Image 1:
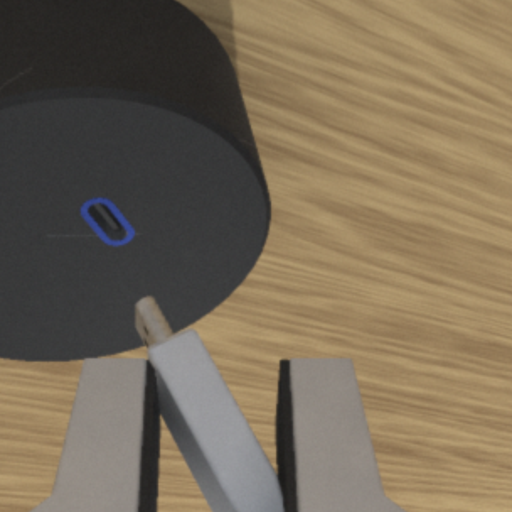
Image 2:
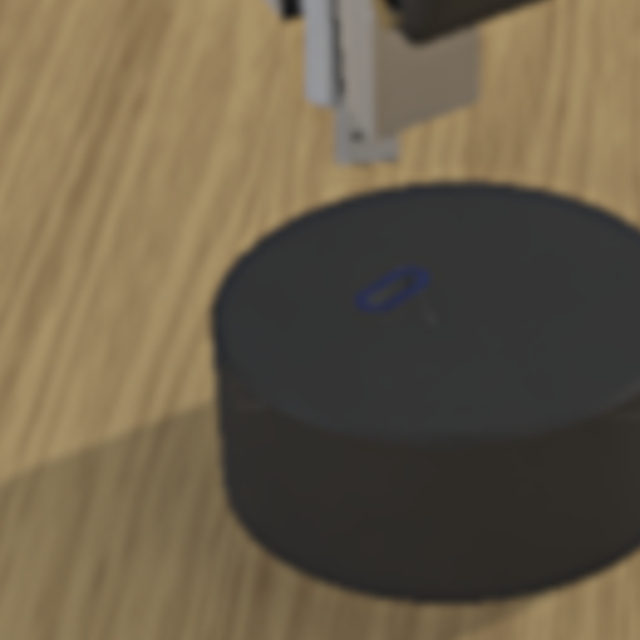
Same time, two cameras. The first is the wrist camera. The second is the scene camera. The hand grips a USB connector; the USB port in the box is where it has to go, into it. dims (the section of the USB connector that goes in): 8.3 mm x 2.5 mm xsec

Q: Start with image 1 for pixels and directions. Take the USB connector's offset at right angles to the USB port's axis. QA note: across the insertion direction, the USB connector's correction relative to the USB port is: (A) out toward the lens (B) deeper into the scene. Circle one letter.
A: B

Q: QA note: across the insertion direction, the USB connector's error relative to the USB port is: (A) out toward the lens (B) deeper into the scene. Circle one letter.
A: A

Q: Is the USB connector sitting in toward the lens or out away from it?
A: in

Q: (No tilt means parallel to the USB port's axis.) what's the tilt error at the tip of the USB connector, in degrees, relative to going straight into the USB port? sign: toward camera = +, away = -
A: +12°

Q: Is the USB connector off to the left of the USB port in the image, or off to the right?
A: It's off to the right.

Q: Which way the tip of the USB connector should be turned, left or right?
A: It should be turned to the right.

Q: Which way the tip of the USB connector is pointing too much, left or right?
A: It points too much to the left.

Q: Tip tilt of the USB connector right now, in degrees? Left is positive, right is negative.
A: +17°

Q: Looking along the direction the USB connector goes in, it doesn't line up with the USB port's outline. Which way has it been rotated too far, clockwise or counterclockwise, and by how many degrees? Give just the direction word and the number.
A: clockwise 23
